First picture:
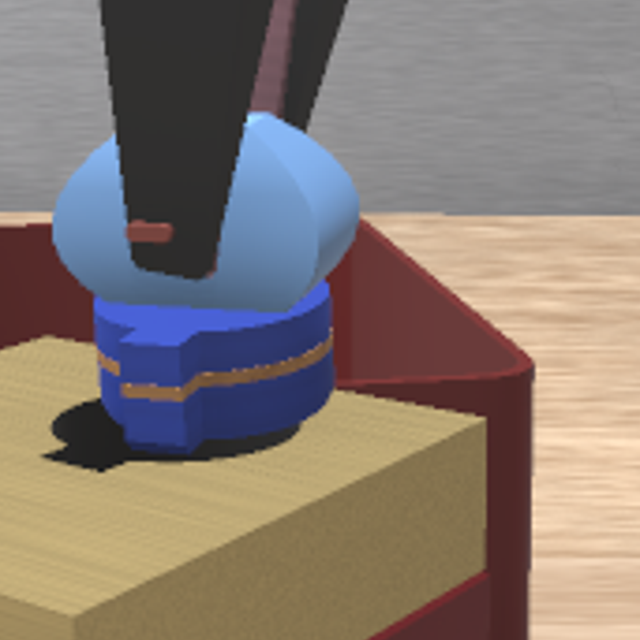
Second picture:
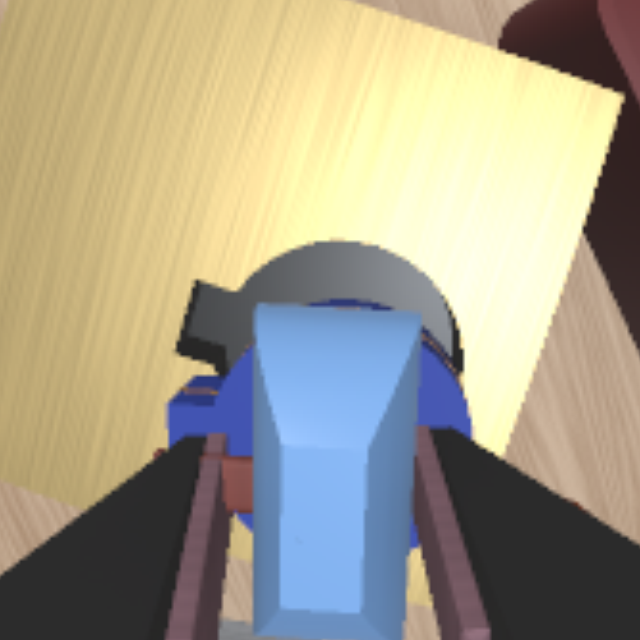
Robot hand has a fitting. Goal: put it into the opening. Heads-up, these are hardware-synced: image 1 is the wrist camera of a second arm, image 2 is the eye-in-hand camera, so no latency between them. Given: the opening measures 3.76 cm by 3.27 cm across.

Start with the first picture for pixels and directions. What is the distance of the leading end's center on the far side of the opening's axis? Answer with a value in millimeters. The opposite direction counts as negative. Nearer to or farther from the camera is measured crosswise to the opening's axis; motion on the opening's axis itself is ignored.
-1.0
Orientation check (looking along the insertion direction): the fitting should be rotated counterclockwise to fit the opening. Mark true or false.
False
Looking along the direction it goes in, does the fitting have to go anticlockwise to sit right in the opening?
No
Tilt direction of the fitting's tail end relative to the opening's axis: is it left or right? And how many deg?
3° left
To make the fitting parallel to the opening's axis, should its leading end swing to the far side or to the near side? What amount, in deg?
4° to the near side
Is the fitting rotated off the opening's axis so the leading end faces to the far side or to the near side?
far side
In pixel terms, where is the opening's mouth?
(175,423)
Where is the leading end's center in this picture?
(218,399)
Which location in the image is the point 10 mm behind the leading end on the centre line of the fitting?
(212,326)
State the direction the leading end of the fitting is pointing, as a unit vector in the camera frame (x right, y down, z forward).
[0.08, 0.96, 0.27]
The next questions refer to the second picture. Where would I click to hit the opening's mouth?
(339,364)
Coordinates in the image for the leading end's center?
(347,412)
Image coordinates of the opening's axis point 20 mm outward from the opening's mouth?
(341,411)
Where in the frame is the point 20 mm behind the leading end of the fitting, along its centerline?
(336,466)
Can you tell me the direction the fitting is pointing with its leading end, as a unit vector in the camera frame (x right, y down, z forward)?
[0.00, -0.08, 1.00]
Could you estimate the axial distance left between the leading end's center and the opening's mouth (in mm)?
3.5
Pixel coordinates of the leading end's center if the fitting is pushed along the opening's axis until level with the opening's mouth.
(347,404)
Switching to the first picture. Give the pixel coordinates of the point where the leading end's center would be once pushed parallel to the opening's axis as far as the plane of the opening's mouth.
(218,425)
